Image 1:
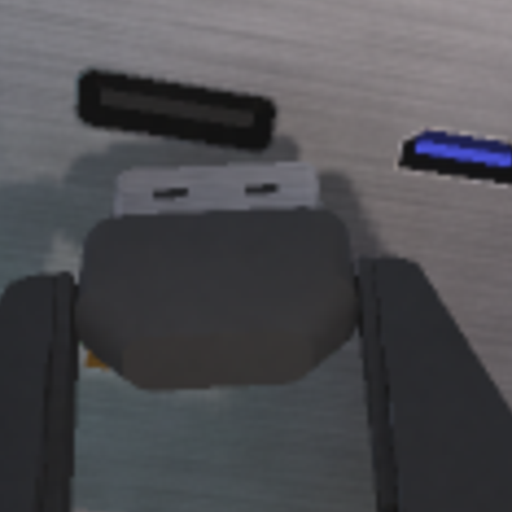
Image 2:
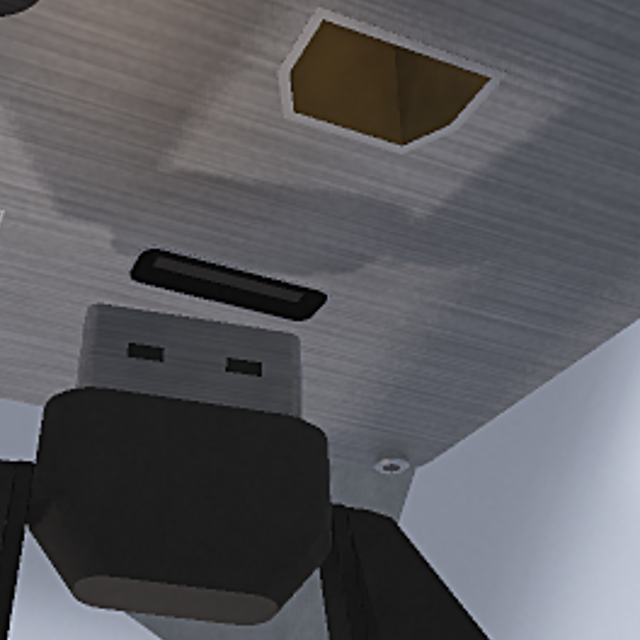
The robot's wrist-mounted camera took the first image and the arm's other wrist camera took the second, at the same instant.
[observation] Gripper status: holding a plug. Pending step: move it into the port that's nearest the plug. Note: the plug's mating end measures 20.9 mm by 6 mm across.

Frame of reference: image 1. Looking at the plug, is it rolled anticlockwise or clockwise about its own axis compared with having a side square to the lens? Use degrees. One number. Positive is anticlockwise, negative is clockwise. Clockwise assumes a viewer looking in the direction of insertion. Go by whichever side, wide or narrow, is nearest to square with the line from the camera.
4
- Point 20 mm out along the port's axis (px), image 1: (161, 191)
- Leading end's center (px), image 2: (191, 336)
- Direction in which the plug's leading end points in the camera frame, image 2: [0.05, -0.83, 0.56]
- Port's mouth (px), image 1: (176, 111)
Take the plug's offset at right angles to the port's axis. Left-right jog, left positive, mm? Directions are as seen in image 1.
5.6 mm
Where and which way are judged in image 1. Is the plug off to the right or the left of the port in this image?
The right
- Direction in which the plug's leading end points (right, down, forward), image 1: [-0.09, -0.65, 0.76]
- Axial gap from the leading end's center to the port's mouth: 9.8 mm
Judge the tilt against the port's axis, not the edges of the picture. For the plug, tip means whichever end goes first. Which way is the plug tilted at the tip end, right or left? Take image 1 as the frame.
Left
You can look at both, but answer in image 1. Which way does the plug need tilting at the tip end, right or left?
Right
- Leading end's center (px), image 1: (218, 189)
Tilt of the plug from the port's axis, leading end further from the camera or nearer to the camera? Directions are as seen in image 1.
Nearer
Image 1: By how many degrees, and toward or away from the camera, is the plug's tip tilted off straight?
6 degrees, toward the camera.
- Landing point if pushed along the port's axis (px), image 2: (194, 254)
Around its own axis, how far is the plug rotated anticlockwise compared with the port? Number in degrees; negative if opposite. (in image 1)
11
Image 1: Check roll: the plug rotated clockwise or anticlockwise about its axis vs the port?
Anticlockwise
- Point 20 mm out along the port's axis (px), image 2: (226, 456)
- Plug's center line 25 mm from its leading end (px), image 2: (177, 567)
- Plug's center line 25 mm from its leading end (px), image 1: (218, 338)
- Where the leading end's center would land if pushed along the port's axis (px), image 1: (222, 150)
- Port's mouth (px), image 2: (229, 286)
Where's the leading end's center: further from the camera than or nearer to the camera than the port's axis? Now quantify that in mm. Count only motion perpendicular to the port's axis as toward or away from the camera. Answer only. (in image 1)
Further, 3.7 mm
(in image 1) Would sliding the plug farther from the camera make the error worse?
Yes
